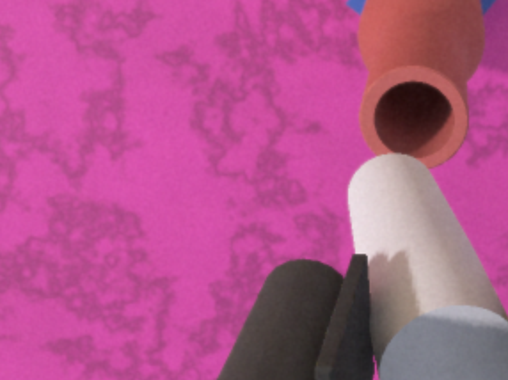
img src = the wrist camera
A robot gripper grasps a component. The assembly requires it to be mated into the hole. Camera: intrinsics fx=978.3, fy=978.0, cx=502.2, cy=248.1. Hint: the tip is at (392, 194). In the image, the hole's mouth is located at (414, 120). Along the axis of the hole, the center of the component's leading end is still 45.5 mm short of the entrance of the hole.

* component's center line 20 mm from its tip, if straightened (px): (383, 259)
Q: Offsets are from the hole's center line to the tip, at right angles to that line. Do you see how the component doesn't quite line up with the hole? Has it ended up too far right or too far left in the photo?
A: It's ended up too far left.
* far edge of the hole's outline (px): (410, 157)
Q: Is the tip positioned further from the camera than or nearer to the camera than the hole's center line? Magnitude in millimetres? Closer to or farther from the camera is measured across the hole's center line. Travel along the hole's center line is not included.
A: 4.2 mm nearer
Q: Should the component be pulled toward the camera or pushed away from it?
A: pushed
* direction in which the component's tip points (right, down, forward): [-0.24, -0.46, 0.85]
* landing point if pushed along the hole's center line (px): (404, 96)
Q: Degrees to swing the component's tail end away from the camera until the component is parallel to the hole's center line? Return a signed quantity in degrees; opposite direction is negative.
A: -1
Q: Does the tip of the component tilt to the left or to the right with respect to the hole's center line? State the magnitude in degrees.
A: 11 degrees left
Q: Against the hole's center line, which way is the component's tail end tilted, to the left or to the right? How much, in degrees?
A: 11 degrees right
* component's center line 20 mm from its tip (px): (416, 264)
